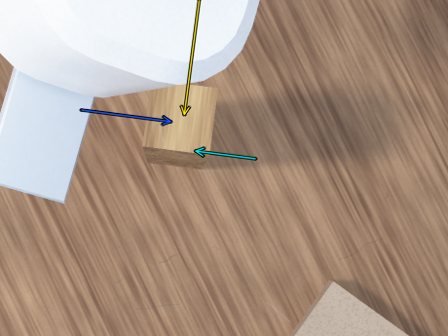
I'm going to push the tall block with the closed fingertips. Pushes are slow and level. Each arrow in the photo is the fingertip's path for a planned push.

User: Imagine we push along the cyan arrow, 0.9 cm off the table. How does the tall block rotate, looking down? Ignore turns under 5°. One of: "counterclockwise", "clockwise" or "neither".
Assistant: clockwise
